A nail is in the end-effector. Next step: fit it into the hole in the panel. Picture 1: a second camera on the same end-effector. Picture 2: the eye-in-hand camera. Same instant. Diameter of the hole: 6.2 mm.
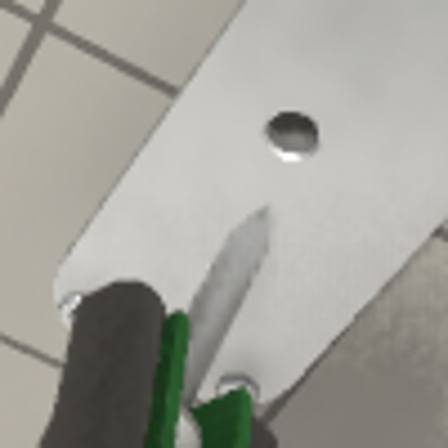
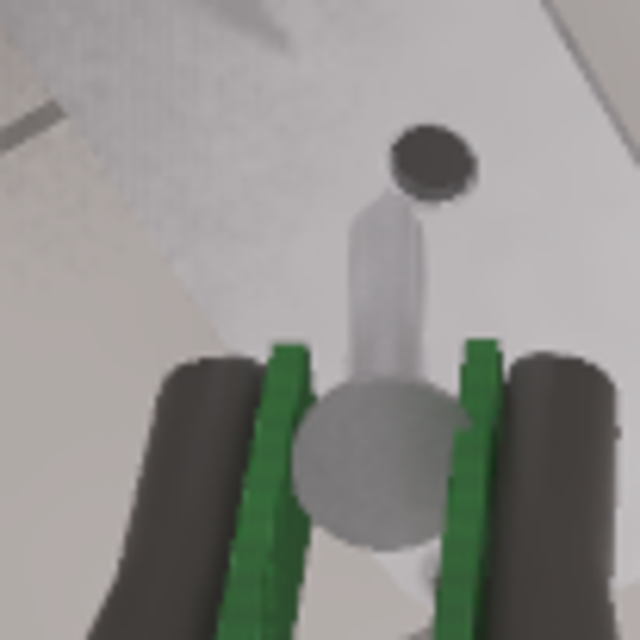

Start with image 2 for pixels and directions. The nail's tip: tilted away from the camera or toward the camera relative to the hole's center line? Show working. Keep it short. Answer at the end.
If it were straight, the nail would be seen about 28° from end-on
It's seen about 22° from end-on
Its back end leans 28 - 22 = 6° toward the camera, so its tip points away from the camera
=> away
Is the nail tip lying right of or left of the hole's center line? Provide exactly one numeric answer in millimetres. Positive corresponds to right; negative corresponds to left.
-2.4
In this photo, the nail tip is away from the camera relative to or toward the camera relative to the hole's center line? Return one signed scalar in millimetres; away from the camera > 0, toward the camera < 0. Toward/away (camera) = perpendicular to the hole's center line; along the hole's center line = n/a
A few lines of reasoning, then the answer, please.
Image 2: tip at (386, 194), hole at (429, 167)
Image 1: tip at (267, 205), hole at (292, 136)
Let g be the gap along the axis, d the offset away from image 2's camera, and s the offset to the right in image 2
s ≈ -2.4 mm
In image 2 it looks 2.5 mm out along the axis: 0.46 g + 0.89 d + 0.01 s = 2.5
In image 1 it looks 8.4 mm out along the axis: 0.62 g - 0.34 d - 0.7 s = 8.4
Solving: g = 9.7 mm, d = -2.2 mm
=> -2.2
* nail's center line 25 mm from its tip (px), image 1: (197, 339)
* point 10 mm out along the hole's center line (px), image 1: (279, 189)
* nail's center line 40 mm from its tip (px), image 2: (387, 463)
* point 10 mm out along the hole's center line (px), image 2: (412, 232)
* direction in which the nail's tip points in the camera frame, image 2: [-0.11, -0.47, 0.87]
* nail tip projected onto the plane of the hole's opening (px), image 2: (404, 133)
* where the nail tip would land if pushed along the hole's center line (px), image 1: (280, 154)
